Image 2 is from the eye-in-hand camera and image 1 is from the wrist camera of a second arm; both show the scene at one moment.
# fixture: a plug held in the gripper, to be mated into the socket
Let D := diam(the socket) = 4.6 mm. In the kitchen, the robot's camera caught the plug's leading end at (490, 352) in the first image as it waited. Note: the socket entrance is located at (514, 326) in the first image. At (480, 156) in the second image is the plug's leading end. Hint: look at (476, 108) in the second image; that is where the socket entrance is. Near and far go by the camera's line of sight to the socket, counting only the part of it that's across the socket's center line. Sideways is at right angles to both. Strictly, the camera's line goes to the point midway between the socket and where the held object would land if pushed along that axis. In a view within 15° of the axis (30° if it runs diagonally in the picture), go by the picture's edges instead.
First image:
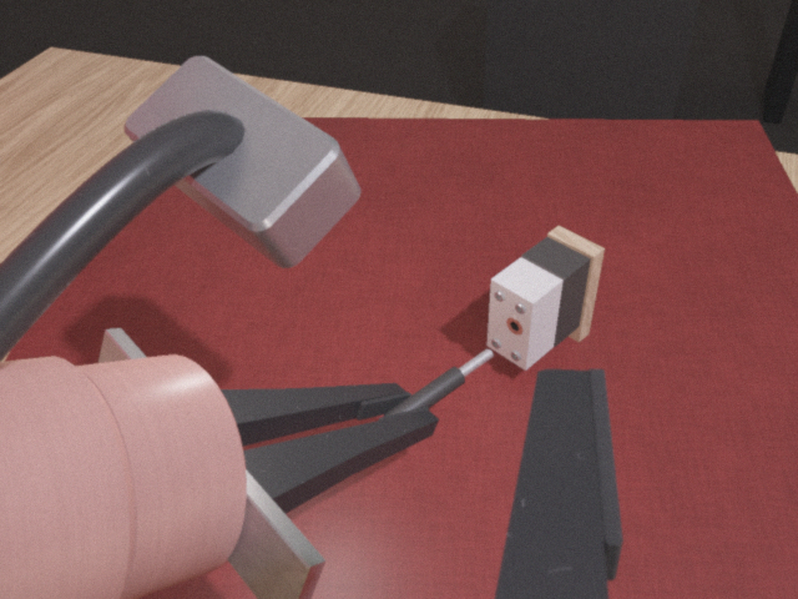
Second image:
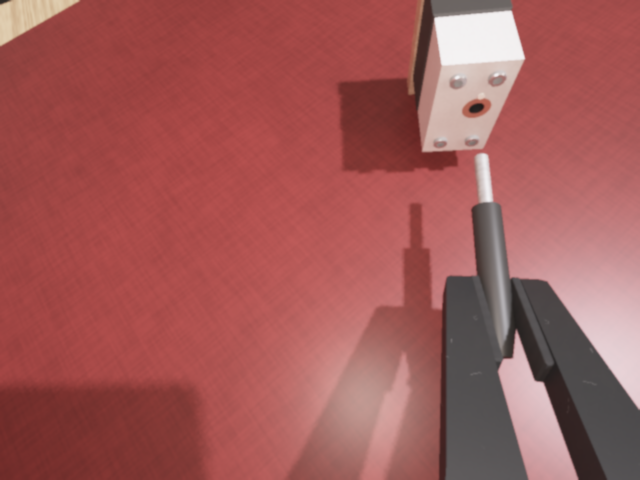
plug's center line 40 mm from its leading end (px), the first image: (416, 404)
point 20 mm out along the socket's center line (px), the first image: (482, 351)
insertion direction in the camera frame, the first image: [0.71, -0.49, 0.51]
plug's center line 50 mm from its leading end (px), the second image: (497, 321)
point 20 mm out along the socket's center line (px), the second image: (486, 161)
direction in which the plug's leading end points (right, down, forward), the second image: [0.09, -0.92, 0.39]
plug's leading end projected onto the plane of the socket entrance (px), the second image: (473, 117)
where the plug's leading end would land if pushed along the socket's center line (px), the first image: (514, 333)
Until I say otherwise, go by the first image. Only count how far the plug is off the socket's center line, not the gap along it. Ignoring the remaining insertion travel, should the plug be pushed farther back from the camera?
No.
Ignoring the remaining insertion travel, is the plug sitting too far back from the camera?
Yes.
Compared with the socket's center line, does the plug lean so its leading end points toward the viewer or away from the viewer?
toward
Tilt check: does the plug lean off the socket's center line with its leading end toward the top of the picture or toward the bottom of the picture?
down
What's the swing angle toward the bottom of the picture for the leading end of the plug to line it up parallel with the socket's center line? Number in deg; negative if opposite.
-3
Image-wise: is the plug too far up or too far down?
Too far down
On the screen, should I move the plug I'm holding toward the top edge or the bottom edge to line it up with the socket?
top
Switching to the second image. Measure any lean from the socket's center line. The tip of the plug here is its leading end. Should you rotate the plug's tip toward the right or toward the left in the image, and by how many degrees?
Toward the left, 4°
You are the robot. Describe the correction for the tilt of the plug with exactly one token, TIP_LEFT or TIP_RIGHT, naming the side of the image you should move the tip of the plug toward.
TIP_LEFT
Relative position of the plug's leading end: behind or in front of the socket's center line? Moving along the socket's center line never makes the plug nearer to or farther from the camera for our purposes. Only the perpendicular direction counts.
behind
